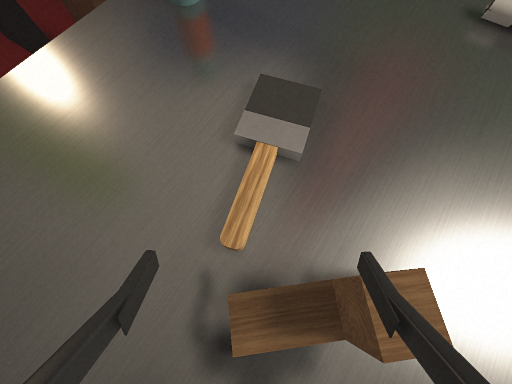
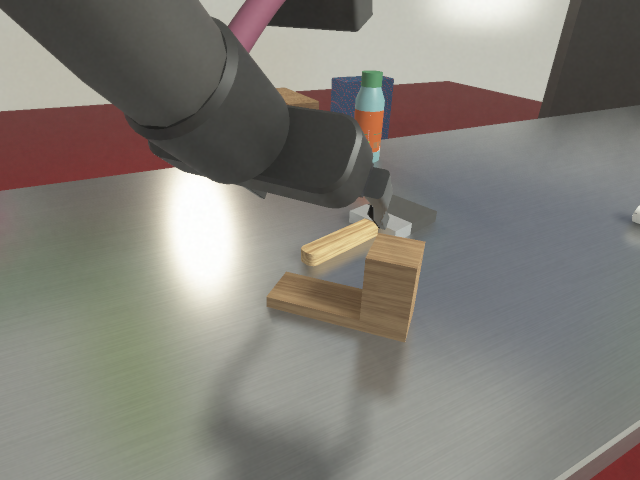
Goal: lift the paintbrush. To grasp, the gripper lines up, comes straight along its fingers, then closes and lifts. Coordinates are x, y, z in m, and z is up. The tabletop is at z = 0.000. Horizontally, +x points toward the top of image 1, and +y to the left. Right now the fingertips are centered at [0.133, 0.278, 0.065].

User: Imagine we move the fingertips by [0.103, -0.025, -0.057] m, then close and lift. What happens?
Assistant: It's held firmly, and lifts cleanly.

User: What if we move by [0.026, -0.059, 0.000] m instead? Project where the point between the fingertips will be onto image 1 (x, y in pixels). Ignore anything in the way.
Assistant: [370, 206]

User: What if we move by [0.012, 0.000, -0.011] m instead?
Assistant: [257, 238]
